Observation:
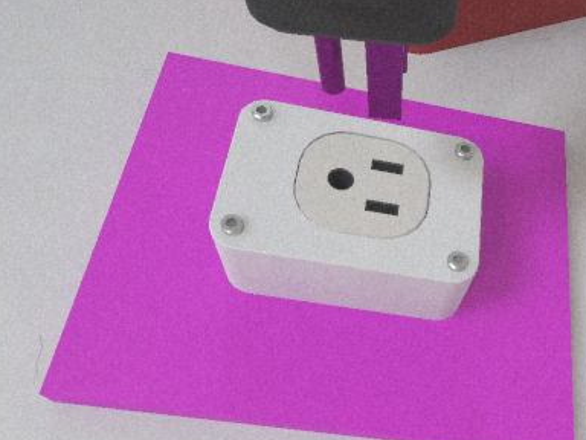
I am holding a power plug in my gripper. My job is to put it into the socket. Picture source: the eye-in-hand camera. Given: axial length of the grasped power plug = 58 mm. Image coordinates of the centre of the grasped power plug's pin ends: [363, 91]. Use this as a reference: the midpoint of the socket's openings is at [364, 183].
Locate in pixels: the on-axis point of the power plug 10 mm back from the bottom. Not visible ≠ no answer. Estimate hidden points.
[360, 44]

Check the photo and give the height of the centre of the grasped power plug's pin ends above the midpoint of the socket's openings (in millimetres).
27.1 mm

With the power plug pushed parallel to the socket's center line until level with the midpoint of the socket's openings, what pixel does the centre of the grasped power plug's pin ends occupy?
[357, 182]

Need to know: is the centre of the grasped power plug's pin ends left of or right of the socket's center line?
left

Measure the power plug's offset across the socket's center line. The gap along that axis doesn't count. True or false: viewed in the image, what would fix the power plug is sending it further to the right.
True
